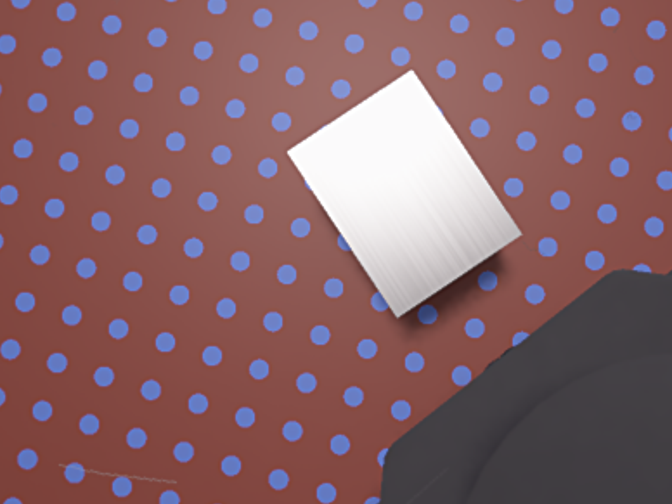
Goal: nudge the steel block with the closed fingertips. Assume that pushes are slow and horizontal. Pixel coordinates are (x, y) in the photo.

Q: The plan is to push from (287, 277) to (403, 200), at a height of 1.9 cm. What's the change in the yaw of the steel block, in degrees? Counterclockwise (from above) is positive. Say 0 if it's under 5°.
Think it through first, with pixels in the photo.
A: In the photo, it goes mostly right.
The center of mass is at (404, 199).
The push's line passes through the center of mass.
Pushing right, through the center of mass, slides it with almost no turn.
Answer: 0
